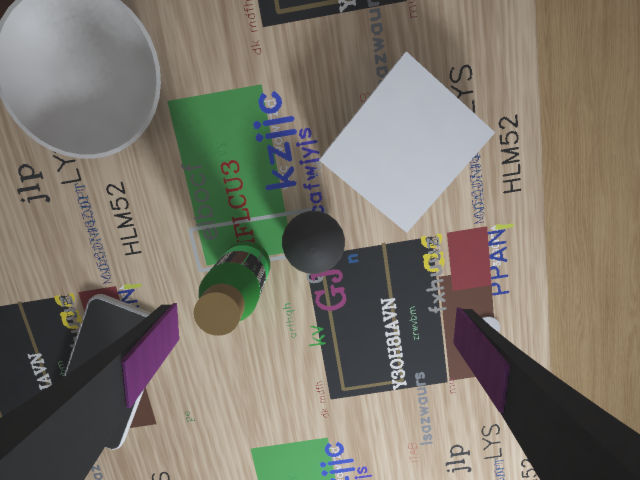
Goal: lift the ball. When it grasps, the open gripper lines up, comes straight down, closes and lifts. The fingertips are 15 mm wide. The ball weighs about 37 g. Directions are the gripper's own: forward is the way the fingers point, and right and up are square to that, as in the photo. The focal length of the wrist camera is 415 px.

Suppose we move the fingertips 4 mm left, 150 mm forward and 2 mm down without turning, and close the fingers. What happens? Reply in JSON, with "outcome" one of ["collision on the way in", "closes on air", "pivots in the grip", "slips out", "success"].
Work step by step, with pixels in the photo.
Open fingertips: (241, 237) and (384, 240)
Their height above the table: 41 mm
Way in: clear.
The fingers overlap it by 8 mm from their tips.
They meet a corner or a slope.
That's too steep for friction to hold.
Answer: {"outcome": "slips out"}
